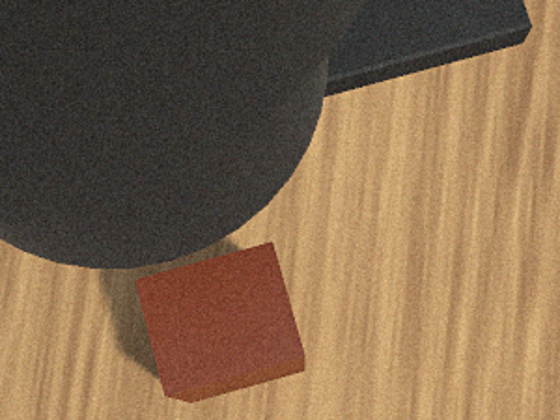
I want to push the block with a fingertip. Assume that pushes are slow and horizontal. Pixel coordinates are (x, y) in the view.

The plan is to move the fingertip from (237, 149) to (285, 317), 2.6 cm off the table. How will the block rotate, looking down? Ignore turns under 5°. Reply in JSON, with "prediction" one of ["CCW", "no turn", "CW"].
{"prediction": "CW"}
